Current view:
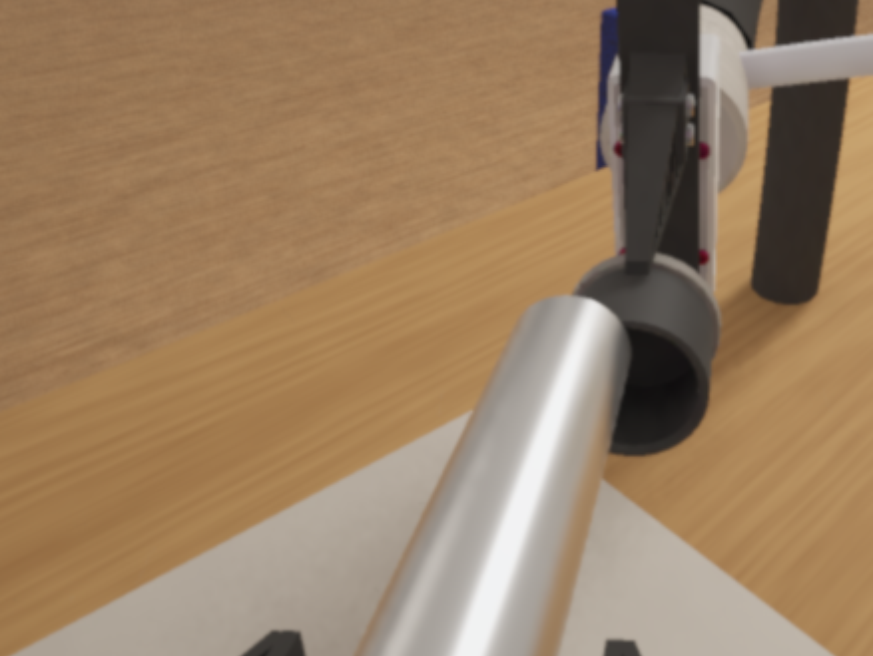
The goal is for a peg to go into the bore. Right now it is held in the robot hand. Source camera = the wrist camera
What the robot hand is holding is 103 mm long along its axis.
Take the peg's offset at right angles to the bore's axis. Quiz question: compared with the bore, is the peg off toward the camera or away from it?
Toward it

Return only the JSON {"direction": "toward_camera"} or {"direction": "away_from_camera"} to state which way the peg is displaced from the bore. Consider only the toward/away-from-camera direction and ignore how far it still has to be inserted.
{"direction": "toward_camera"}

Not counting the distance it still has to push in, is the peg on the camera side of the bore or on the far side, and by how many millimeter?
On the camera side, 6.3 mm.

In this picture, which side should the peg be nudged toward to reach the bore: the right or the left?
It should be nudged toward the right.

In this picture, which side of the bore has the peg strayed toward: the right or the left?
It has strayed toward the left.
